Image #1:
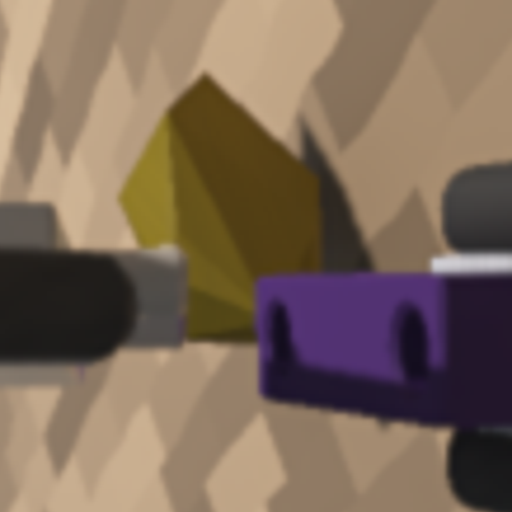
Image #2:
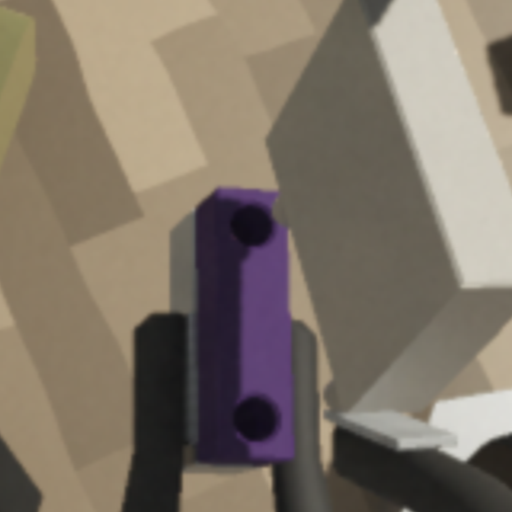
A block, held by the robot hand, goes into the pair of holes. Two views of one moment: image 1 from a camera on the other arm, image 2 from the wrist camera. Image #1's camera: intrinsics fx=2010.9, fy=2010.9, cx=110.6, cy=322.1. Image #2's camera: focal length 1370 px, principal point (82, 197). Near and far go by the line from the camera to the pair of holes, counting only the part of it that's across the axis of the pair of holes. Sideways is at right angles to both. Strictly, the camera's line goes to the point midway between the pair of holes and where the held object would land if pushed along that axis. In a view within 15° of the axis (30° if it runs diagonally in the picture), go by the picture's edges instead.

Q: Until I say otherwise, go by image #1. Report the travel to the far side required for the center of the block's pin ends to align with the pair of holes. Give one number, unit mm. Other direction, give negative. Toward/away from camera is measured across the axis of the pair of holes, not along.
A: 0.1

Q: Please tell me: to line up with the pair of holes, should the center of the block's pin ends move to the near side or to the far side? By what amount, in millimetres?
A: far side, 0.1 mm

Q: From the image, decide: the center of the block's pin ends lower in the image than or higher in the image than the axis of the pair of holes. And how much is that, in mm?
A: higher, 3.3 mm

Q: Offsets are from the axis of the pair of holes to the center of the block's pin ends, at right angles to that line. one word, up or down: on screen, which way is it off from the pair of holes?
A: up

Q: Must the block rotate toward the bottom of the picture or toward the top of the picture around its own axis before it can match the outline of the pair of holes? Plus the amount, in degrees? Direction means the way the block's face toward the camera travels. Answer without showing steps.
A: down, 7 deg

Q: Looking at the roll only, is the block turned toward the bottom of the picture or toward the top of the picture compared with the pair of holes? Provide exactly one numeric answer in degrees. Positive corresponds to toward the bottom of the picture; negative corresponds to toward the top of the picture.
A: -7

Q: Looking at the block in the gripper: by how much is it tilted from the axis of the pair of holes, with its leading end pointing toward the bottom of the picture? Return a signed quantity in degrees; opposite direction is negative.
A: 1

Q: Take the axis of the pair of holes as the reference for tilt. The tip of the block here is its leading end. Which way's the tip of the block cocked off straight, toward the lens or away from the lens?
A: Toward

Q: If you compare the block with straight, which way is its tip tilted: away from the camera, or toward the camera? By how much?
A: Toward the camera, 17 degrees
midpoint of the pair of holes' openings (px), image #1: (337, 345)
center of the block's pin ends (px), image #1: (186, 302)
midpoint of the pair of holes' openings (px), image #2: (254, 319)
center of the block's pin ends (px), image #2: (312, 304)
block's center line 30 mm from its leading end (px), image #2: (416, 161)
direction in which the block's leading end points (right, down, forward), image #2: [-0.21, 0.54, 0.81]
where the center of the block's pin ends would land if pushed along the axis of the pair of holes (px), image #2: (279, 321)
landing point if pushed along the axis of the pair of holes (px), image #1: (336, 297)

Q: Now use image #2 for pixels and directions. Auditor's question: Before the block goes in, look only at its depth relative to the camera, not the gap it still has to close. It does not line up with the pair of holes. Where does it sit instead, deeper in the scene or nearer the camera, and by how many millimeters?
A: Deeper in the scene, 2.9 mm

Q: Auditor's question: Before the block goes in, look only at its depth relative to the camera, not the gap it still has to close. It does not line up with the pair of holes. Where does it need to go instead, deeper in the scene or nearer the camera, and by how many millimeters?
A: Nearer the camera, 2.9 mm

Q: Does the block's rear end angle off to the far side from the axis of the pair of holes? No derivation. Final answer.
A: yes

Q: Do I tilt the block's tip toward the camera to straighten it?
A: No.
